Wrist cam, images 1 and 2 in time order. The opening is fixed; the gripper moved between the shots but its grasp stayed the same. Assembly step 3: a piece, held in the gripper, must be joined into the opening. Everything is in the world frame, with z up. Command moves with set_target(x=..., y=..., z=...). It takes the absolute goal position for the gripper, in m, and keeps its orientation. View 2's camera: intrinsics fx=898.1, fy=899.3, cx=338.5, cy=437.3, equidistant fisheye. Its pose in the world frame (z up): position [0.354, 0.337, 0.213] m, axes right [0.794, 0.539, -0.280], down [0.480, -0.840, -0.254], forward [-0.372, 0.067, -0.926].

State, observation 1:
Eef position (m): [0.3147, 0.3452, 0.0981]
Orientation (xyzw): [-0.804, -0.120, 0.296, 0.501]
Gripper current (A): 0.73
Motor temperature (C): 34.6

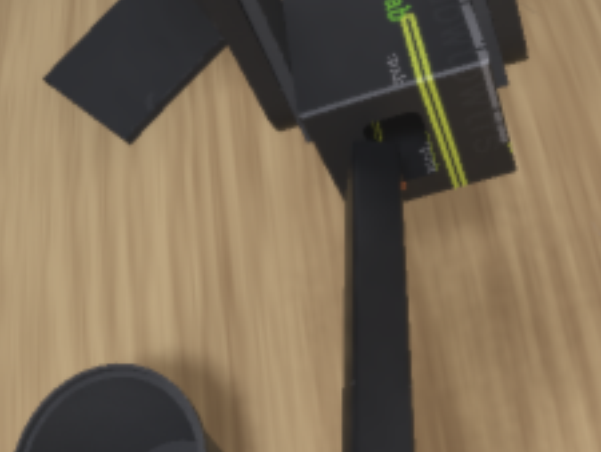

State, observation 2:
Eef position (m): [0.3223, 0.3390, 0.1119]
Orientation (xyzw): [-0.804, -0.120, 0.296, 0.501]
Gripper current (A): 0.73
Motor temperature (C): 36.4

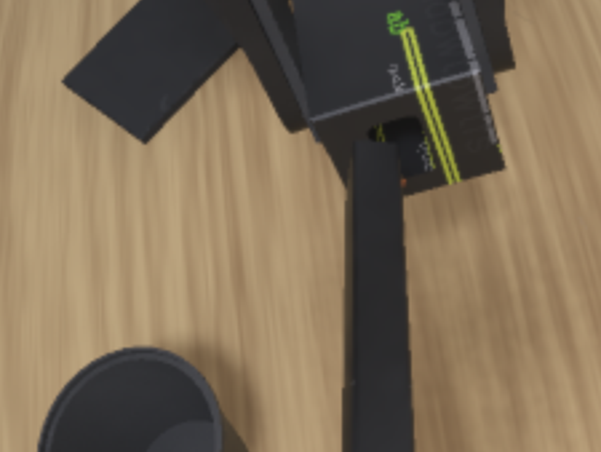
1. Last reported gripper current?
0.73 A

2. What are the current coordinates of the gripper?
[0.3223, 0.3390, 0.1119]

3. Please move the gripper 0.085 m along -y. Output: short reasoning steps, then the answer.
Now at [0.3223, 0.3390, 0.1119]
Move by [0.0000, -0.0850, 0.0000]
x: 0.3223 + 0.0000 = 0.3223
y: 0.3390 - 0.0850 = 0.2540
z: 0.1119 + 0.0000 = 0.1119
Answer: set_target(x=0.3223, y=0.2540, z=0.1119)

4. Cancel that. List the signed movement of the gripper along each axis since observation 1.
[0.0076, -0.0062, 0.0138]
